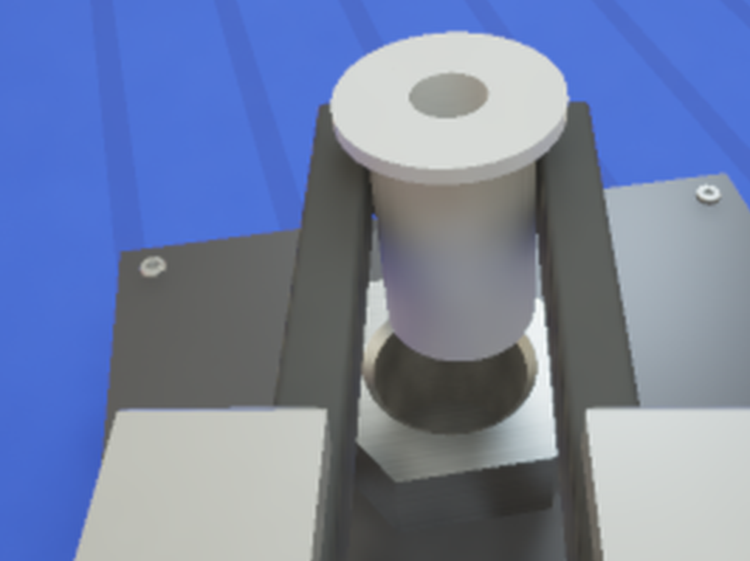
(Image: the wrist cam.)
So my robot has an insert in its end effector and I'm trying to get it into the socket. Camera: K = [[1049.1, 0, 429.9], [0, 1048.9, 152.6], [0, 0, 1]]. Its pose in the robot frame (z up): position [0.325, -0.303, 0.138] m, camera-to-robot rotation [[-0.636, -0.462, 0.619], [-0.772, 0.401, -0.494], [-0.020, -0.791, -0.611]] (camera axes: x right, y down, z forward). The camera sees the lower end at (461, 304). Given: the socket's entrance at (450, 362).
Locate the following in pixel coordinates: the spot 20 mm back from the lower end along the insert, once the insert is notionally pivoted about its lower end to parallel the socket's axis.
(460, 178)

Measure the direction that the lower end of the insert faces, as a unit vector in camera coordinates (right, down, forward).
[0.06, 0.79, 0.61]

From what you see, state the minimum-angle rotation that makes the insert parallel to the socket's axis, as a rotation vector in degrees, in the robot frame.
[2, -1, 0]

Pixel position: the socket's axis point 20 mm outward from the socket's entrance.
(448, 247)

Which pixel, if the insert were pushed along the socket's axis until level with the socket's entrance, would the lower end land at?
(461, 355)

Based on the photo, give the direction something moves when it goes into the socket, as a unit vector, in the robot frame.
[0.00, 0.00, -1.00]

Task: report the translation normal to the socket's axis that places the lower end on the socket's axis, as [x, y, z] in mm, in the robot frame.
[0.0, 1.9, 0.0]

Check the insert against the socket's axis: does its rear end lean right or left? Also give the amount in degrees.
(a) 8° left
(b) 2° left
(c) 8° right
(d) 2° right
b

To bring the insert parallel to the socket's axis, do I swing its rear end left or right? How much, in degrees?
2° right

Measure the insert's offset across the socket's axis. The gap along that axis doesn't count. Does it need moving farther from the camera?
No.

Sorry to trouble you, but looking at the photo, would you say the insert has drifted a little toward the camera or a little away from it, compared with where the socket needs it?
away

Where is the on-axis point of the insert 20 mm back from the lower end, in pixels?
(453, 178)

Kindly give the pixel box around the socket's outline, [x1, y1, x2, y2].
[372, 306, 527, 425]

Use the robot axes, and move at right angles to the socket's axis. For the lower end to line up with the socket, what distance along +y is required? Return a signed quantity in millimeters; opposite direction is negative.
2

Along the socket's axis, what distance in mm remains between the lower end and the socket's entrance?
9 mm
